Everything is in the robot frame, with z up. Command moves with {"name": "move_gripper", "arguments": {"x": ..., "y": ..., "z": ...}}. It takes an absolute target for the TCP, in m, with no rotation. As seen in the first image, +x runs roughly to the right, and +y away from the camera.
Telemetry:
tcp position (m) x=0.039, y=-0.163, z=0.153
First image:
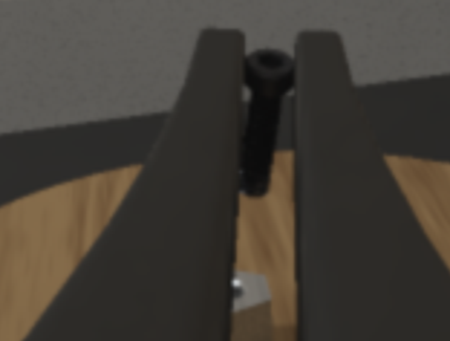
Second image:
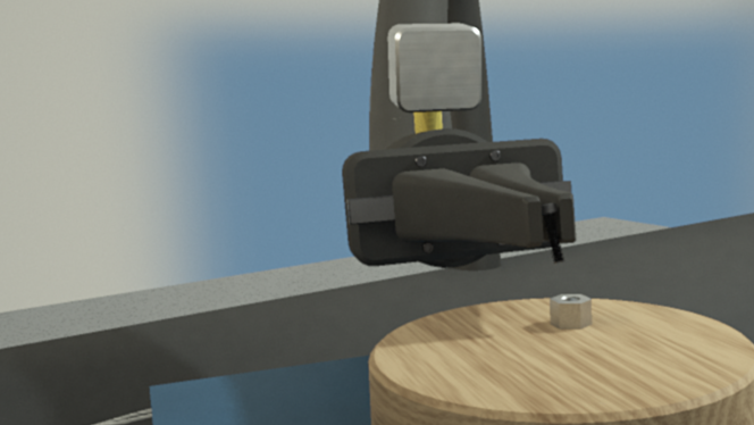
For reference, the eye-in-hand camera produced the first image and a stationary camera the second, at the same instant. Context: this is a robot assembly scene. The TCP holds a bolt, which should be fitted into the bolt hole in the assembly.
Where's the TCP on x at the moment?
0.039 m
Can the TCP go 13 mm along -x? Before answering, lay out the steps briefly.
Now at x=0.039, y=-0.163, z=0.153
Move by x=-0.013, y=0.000, z=0.000
x: 0.039 - 0.013 = 0.026
y: -0.163 + 0.000 = -0.163
z: 0.153 + 0.000 = 0.153
So: {"name": "move_gripper", "arguments": {"x": 0.026, "y": -0.163, "z": 0.153}}
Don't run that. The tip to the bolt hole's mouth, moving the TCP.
{"name": "move_gripper", "arguments": {"x": 0.035, "y": -0.164, "z": 0.141}}
